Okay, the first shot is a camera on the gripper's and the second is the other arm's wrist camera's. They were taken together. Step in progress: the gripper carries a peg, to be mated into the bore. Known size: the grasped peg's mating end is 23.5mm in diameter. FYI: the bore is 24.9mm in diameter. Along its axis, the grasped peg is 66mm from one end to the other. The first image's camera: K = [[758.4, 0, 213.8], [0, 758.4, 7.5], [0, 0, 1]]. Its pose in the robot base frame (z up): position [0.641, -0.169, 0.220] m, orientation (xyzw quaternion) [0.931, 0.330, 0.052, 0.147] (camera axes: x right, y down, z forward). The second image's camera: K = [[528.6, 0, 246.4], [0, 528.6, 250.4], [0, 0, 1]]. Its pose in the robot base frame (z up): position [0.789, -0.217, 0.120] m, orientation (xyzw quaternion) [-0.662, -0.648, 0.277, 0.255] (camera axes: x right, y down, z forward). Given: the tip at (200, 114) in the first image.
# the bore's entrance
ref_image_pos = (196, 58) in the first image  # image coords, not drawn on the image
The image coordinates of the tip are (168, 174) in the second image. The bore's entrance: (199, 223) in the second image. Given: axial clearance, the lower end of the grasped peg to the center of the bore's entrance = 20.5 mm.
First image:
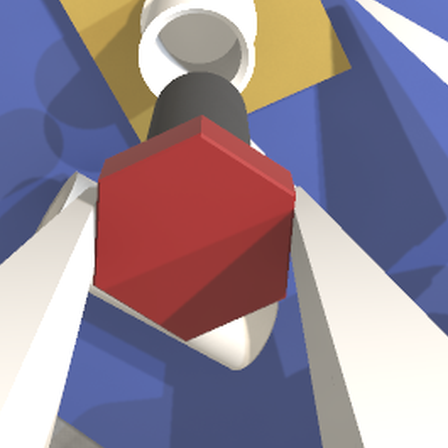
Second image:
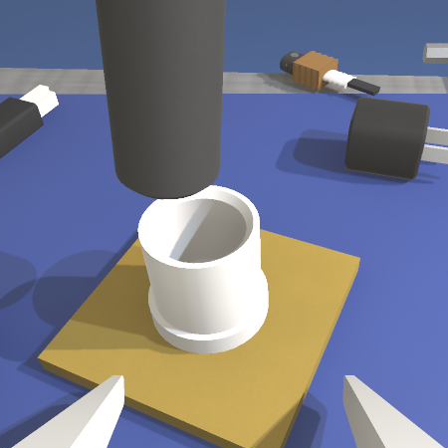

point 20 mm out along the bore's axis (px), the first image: (194, 87)
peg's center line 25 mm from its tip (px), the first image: (198, 150)
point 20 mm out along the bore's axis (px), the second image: (190, 161)
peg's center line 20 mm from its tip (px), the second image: (165, 92)
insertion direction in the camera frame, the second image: [0.04, 0.70, 0.72]
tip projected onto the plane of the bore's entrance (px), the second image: (179, 238)
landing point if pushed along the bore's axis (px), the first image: (201, 81)

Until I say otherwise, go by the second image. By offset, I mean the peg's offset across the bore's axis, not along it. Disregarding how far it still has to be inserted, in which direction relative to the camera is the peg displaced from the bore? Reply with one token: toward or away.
toward

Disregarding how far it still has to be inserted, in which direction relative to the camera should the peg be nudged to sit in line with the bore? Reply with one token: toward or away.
away

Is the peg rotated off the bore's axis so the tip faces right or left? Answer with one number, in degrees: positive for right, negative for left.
-6

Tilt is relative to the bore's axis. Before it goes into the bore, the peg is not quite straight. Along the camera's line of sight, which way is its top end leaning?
Away from the camera

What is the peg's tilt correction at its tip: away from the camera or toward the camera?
The tip needs 4° away from the camera.

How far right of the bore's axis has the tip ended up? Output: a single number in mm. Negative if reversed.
-6

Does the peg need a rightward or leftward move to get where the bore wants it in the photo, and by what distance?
Rightward, 6 mm
